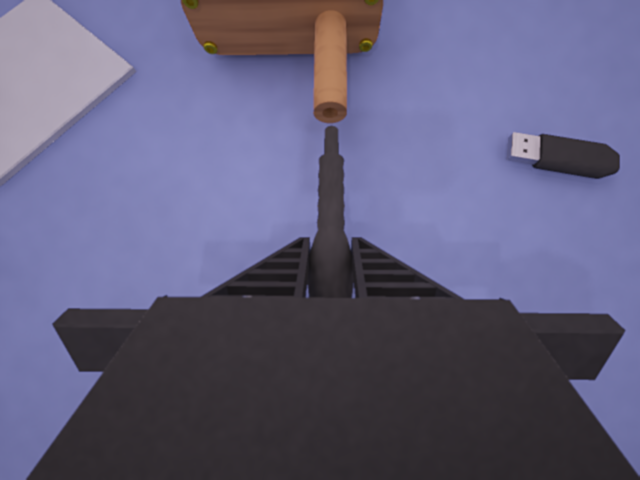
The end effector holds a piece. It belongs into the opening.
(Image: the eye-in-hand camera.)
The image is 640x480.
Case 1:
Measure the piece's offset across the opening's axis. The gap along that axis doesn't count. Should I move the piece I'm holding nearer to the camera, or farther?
I should move it nearer.
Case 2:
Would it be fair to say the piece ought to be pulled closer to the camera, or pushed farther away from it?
pulled
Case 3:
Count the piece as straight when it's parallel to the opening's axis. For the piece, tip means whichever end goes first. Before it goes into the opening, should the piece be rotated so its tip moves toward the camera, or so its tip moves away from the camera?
It should be rotated so its tip moves toward the camera.
